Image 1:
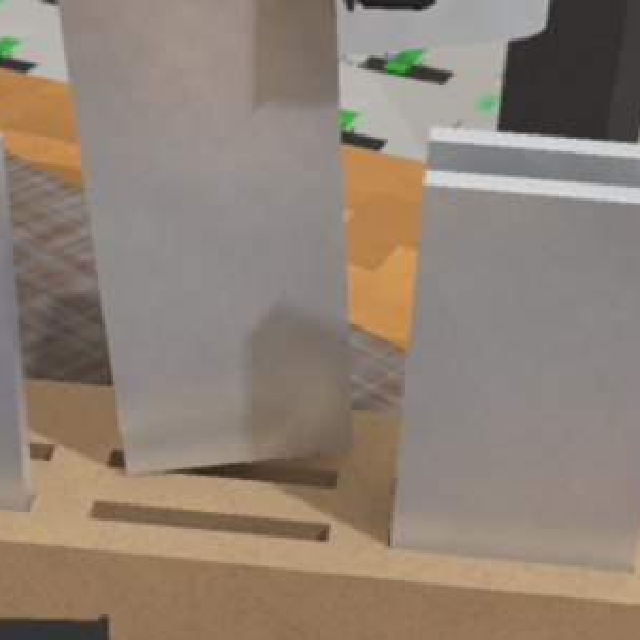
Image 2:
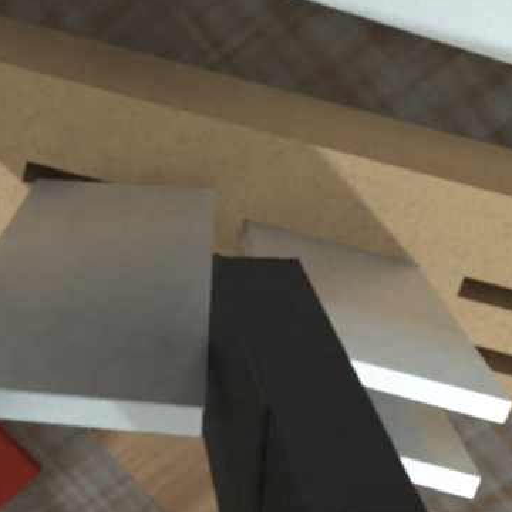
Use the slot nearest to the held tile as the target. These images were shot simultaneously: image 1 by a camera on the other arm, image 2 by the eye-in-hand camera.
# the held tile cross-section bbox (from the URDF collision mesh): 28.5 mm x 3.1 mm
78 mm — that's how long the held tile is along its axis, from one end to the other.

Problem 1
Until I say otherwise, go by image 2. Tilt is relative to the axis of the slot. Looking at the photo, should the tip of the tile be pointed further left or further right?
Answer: It should be pointed further left.

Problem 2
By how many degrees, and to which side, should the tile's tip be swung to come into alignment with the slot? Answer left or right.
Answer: 5.0 degrees, left

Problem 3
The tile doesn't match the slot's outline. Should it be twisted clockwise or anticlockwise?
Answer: clockwise

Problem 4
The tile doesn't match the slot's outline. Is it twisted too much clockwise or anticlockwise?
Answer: anticlockwise

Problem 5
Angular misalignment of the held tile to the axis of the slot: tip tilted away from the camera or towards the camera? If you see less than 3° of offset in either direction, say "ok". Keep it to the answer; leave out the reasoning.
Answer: ok

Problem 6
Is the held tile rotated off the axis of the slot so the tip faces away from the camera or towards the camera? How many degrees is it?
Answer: away, 1.5°

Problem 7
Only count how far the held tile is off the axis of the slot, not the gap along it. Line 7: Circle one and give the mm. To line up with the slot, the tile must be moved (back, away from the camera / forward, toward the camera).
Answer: Back, away from the camera, 0.6 mm

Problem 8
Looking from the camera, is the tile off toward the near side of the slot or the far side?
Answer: Near side
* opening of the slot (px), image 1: [222, 469]
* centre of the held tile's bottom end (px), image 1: [240, 456]
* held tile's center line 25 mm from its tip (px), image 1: [223, 279]
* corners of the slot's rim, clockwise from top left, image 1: [112, 449], [338, 471], [336, 488], [106, 466]
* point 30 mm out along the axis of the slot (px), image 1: [224, 256]
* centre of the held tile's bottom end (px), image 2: [124, 193]
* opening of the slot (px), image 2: [110, 193]
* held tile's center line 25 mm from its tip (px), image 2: [109, 240]
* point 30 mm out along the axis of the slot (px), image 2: [108, 257]
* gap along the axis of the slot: 1.4 mm
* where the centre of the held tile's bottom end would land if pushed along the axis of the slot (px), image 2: [124, 190]
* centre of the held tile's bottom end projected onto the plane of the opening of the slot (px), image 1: [239, 465]
